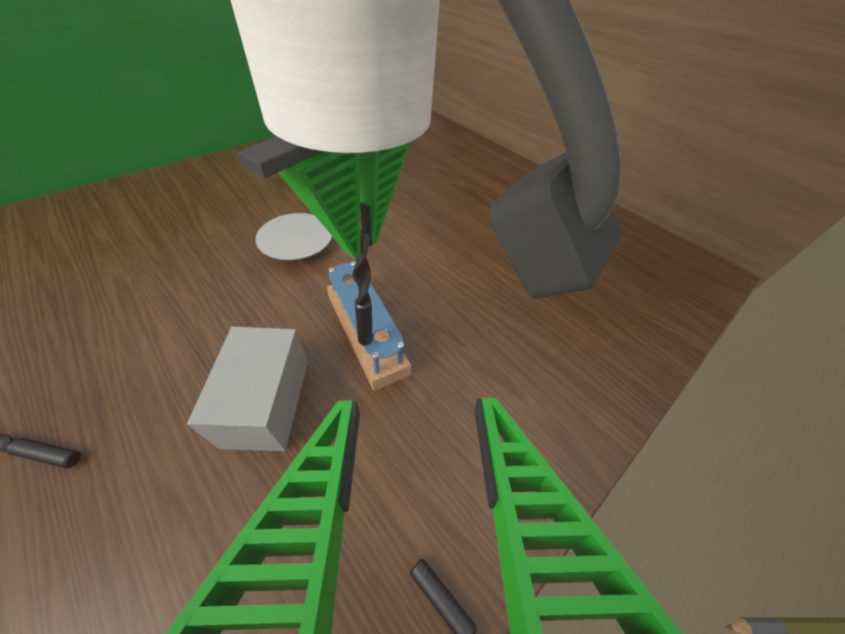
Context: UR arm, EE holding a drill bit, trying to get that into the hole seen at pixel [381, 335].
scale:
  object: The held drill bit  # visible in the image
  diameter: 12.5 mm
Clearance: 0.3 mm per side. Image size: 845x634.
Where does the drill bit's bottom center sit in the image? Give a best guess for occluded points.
(365, 340)

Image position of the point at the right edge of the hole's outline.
(389, 334)

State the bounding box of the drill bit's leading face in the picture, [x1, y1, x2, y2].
[359, 335, 371, 345]

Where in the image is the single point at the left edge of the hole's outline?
(374, 335)

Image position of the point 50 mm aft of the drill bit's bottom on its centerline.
(363, 299)

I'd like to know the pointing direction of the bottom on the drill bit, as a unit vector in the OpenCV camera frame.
[-0.09, 0.63, 0.77]

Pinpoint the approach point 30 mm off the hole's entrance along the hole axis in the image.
(380, 313)

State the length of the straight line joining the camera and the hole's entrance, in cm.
29.3 cm

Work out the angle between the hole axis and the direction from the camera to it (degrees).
36 degrees

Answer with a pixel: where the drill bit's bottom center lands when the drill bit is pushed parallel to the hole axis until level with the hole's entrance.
(365, 344)

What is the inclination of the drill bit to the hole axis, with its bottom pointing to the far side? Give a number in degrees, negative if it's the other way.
0

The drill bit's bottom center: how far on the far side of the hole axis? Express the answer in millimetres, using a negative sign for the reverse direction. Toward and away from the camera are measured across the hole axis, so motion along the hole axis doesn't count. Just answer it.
-8

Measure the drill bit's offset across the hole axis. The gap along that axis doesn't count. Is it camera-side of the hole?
Yes.

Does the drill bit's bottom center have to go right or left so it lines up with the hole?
right

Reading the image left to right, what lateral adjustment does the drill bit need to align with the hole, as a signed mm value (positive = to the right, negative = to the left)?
+14 mm

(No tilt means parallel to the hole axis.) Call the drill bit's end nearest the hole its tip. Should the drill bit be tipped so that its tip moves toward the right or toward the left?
Its tip should move toward the right.

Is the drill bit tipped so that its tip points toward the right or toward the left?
Its tip points toward the left.
